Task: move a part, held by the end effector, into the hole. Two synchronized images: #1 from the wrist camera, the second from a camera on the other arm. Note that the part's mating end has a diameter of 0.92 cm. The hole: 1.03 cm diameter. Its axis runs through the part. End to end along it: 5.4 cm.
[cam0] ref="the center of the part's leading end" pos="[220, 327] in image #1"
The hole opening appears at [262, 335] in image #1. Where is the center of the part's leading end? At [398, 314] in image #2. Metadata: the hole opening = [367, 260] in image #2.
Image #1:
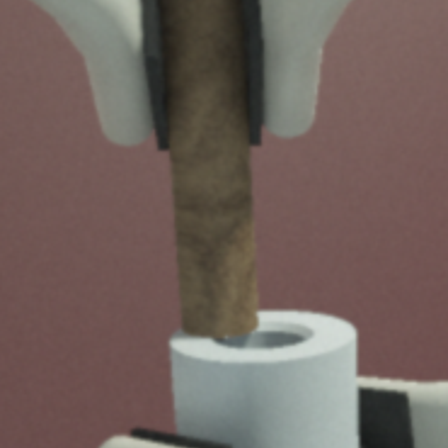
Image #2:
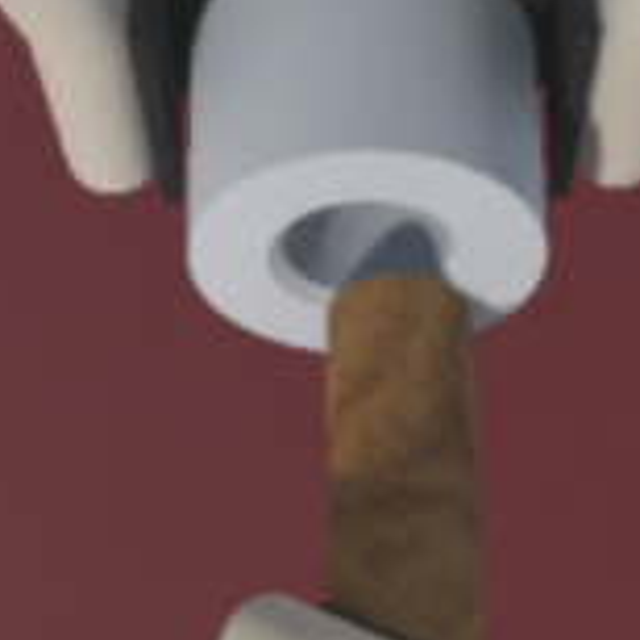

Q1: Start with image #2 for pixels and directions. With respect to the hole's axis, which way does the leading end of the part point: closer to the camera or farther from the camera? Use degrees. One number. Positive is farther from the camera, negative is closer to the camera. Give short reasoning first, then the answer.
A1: If it were straight, the part would be seen about 58° from end-on
It's seen about 58° from end-on
Its back end leans 58 - 58 = 0°
Answer: 0
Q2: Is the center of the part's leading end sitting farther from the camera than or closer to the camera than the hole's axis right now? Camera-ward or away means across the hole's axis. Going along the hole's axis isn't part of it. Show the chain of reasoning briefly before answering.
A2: Image #2: leading end at [398, 314], hole at [367, 260]
Image #1: leading end at [220, 327], hole at [262, 335]
Let g be the gap along the axis, d the offset away from image #2's camera, and s the offset to the right in image #2
s ≈ 1.9 mm
In image #2 it looks 3.3 mm out along the axis: 0.84 g + 0.55 d = 3.3
In image #1 it looks -5.0 mm across the axis (right is positive): -0.6 d - 0.8 s = -5.0
Solving: g = 0.1 mm, d = 5.8 mm
Answer: farther
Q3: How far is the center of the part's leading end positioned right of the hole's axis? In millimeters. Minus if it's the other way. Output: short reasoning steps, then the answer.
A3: Leading end at [398, 314], hole at [367, 260]
Gap along the axis ≈ 0.1 mm
Pushed straight in, it lands at [398, 312]
Its miss has a component of 29.9 px right
Scale that way ≈ 16.15 px/mm
Offset = 29.9 / 16.15 = 1.9 mm
Answer: 1.9
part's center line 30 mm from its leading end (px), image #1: [204, 66]
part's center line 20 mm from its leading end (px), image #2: [406, 605]
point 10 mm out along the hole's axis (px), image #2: [370, 406]
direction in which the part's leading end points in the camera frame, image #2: [-0.03, -0.92, 0.38]
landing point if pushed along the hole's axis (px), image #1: [220, 329]
